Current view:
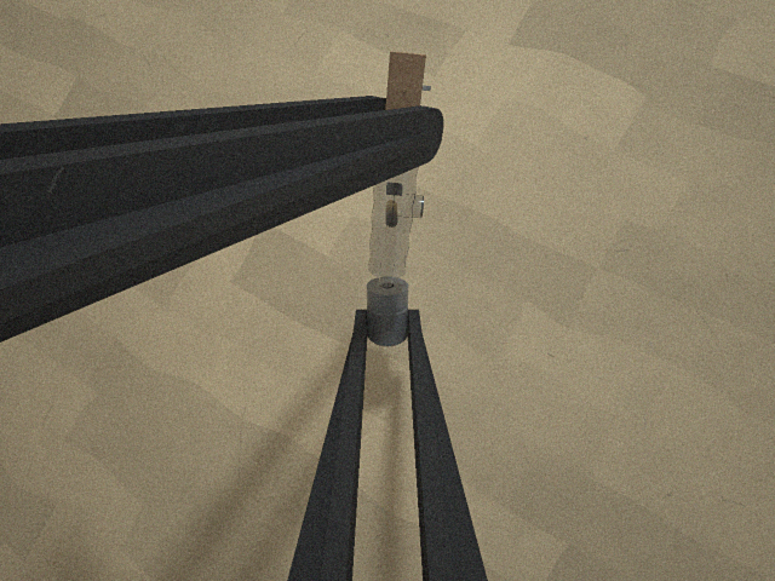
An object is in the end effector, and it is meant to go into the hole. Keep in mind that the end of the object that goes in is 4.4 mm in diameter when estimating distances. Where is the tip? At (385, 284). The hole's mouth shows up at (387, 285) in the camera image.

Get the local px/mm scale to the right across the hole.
2.6
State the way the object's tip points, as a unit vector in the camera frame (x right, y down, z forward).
[-0.08, 0.84, 0.54]
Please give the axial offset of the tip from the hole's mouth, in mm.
7.7 mm
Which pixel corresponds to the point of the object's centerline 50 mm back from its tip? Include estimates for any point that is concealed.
(400, 133)
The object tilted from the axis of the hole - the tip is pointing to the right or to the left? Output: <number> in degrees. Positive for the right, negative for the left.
-5
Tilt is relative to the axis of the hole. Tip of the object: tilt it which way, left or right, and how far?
5° to the right
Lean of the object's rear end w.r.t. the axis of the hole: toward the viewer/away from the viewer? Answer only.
Toward
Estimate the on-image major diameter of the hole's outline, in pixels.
13 px
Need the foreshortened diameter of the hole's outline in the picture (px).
6 px
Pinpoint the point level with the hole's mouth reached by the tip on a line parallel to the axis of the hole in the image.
(385, 304)
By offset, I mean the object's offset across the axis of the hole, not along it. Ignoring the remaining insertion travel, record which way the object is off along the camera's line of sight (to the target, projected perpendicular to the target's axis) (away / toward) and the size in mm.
Toward, 15.1 mm
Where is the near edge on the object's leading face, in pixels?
(385, 287)
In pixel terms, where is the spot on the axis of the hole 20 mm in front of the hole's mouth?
(387, 236)
